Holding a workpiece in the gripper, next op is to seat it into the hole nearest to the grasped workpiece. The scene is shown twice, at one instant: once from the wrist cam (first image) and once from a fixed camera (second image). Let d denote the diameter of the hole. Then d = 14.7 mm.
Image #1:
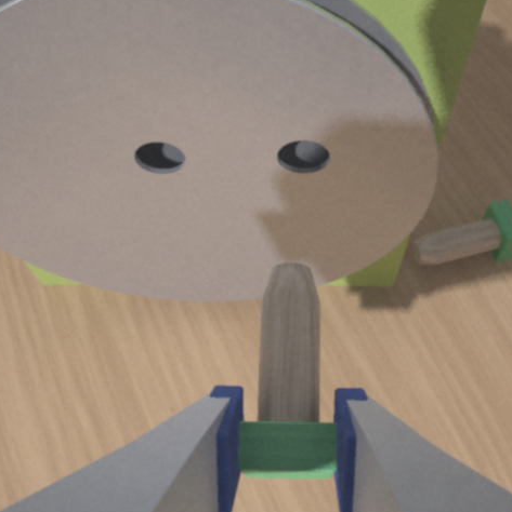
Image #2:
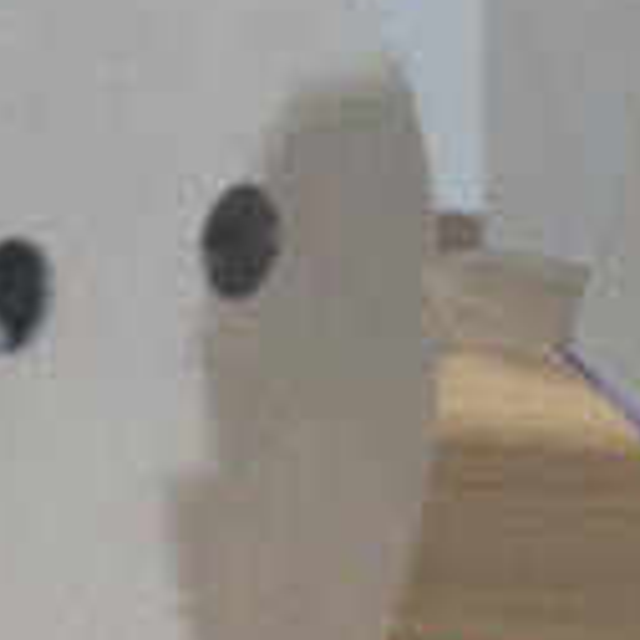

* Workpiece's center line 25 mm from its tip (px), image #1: (289, 368)
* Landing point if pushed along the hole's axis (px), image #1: (294, 159)

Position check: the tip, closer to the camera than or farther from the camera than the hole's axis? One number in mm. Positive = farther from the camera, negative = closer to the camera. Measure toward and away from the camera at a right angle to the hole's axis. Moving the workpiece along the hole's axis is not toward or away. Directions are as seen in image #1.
1.2

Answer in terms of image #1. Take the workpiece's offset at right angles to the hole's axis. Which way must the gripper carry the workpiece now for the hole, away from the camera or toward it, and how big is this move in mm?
Toward the camera, 1.2 mm.
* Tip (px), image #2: (446, 294)
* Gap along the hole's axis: 35.4 mm
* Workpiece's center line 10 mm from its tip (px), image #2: (511, 311)
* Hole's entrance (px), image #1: (303, 157)
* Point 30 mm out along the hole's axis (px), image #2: (425, 274)
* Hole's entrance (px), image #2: (240, 241)
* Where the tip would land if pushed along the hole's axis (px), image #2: (226, 254)
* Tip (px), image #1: (291, 271)
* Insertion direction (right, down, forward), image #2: [-0.80, -0.07, 0.60]

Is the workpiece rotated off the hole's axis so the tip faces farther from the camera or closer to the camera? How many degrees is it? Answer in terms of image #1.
3.4° closer

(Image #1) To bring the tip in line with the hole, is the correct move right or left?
Right

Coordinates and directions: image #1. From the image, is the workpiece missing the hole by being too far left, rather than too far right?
Yes
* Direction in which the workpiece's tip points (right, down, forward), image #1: [0.01, -0.97, 0.26]
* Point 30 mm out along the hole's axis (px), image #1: (302, 250)
